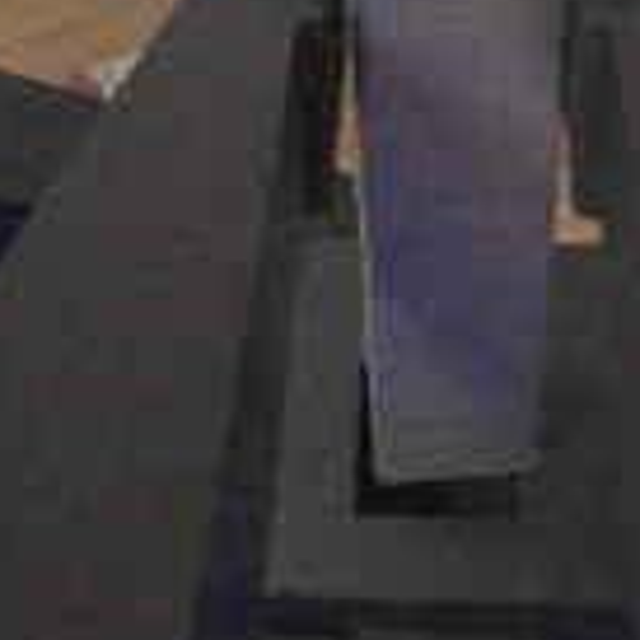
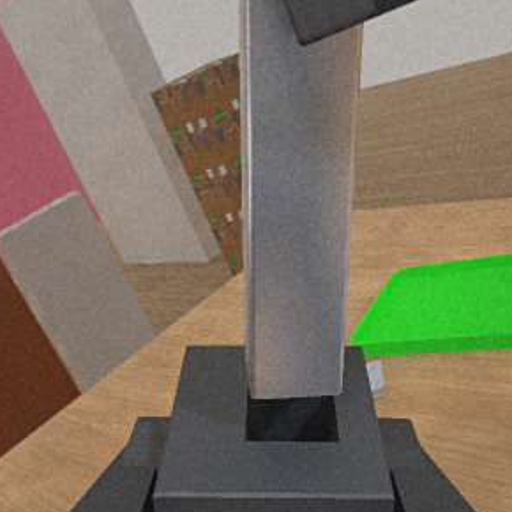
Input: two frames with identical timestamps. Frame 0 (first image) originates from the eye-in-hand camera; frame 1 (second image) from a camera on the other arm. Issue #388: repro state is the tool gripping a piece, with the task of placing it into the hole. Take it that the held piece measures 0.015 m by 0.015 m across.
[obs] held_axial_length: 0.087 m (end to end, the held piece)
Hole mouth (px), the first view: (437,435)
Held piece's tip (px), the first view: (449,397)
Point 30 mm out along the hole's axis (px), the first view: (437,280)
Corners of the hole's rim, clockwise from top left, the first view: (360,356), (516,359), (519,519), (353,515)
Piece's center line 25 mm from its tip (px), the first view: (450,263)
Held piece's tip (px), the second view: (291,372)
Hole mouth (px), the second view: (291,413)
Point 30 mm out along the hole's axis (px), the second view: (294,255)
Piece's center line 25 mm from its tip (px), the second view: (293,235)
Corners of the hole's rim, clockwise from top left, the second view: (247,388), (332,388), (339,442), (244,441)
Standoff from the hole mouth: 7.8 mm
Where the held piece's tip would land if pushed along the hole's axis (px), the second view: (290,409)
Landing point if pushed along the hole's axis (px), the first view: (448,434)
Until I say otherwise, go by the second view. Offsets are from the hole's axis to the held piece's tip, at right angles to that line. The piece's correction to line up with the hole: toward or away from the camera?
Toward
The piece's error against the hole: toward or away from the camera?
Away
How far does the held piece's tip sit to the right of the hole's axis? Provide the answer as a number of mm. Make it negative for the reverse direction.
-0.1
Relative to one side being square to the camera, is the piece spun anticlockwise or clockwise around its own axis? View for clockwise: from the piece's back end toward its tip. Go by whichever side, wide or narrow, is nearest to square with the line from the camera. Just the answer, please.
Anticlockwise
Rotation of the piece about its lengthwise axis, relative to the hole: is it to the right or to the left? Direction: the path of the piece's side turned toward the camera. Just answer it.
Right
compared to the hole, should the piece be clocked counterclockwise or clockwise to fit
clockwise
